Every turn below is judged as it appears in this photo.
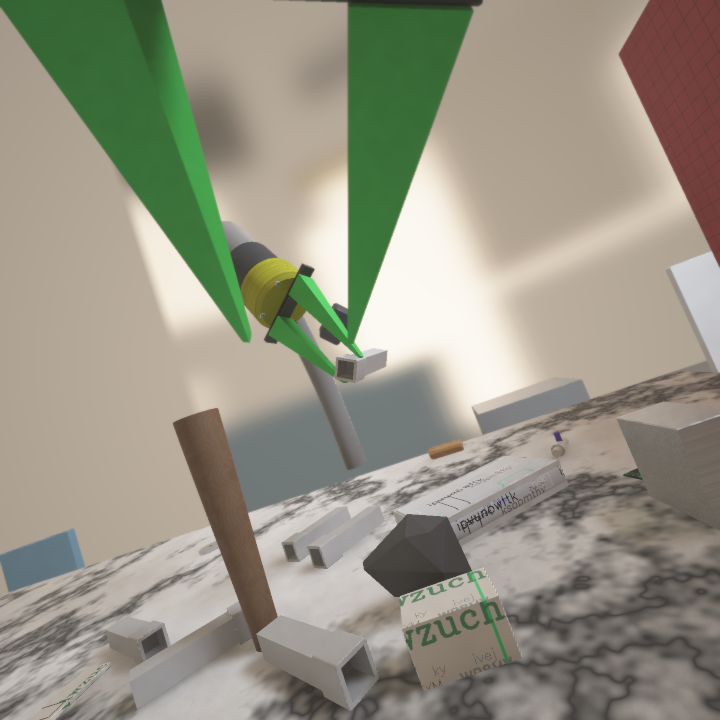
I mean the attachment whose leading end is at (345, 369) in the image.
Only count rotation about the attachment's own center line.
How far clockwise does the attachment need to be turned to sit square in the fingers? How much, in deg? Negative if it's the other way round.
26
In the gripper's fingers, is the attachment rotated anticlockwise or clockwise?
anticlockwise
